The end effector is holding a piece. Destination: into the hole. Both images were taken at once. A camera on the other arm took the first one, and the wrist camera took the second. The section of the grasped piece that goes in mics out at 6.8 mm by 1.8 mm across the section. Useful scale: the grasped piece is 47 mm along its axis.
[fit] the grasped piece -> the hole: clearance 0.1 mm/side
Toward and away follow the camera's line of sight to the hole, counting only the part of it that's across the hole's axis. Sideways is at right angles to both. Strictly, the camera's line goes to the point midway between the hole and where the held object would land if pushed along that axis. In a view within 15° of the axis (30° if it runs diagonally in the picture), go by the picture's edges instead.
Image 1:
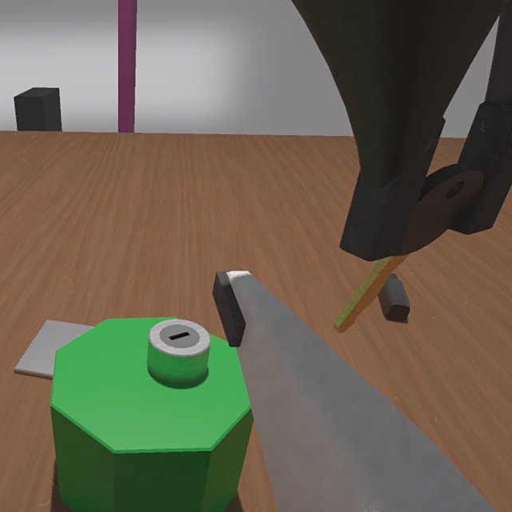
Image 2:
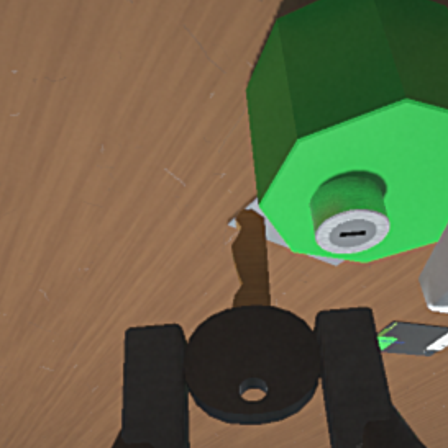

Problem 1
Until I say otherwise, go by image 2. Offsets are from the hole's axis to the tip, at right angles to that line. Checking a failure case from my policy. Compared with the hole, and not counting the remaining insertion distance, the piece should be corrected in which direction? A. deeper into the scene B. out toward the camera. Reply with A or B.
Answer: A

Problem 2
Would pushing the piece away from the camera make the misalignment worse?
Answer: No

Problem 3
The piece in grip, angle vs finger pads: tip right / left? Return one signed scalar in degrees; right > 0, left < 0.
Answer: 2.4

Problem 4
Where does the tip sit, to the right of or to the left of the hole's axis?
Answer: left

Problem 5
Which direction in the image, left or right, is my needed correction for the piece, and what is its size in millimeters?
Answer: Right, 22.7 mm

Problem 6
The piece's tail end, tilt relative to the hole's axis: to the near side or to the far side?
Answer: near side

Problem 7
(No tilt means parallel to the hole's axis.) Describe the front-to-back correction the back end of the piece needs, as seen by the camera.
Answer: Leaning away from the camera

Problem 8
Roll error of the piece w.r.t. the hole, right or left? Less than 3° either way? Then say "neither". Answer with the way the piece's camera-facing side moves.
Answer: neither
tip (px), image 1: [339, 330]
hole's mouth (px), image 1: [179, 336]
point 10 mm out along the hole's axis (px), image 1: [182, 309]
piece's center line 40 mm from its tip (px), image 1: [438, 199]
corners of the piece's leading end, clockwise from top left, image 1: [334, 328], [339, 326], [344, 331], [339, 333]
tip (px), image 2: [247, 212]
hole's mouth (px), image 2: [352, 233]
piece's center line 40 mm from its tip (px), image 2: [253, 377]
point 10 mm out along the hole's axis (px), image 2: [359, 265]
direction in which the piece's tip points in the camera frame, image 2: [-0.03, -0.69, 0.72]
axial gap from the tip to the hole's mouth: 15.2 mm
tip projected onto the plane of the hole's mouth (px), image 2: [242, 156]
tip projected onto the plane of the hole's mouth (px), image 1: [324, 373]
